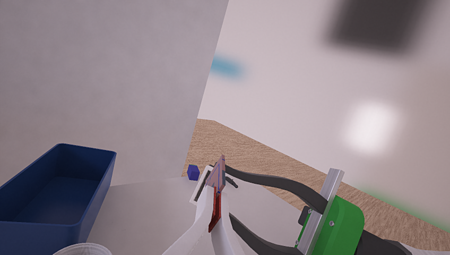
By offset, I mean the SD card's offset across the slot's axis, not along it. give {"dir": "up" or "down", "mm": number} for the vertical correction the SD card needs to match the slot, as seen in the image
{"dir": "down", "mm": 13.5}
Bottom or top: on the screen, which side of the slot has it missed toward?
top
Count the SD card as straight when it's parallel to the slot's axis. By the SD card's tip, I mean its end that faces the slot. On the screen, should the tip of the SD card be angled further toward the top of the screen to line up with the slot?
No
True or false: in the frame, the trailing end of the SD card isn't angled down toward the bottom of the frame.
False
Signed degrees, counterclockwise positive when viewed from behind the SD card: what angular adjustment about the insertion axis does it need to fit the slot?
+4
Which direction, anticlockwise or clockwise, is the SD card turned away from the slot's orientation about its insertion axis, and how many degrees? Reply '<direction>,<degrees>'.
clockwise,4
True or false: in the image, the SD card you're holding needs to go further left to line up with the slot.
True
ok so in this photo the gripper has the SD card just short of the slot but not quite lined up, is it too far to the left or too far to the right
too far to the right
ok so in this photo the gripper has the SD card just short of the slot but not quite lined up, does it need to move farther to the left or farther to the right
farther to the left
